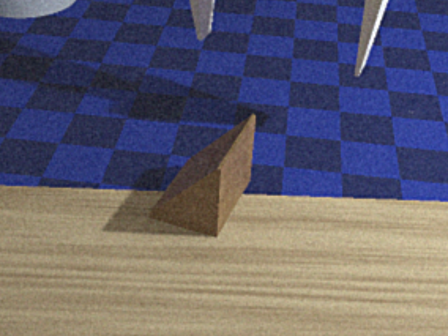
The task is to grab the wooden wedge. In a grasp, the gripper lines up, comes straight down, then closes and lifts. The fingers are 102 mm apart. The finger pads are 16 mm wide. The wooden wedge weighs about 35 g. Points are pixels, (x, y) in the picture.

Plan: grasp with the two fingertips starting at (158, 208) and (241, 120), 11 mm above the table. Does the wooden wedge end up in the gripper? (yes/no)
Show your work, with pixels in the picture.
Way in: clear.
The fingers overlap it by 16 mm from their tips.
Width at the pads: 55 mm
Once gripped, the pads press on it about 5° from head-on.
Weight: about 35 g
Center of mass: (211, 179), 14 mm horizontally from the middle of where it's gripped
The pads can hold that.
Answer: yes
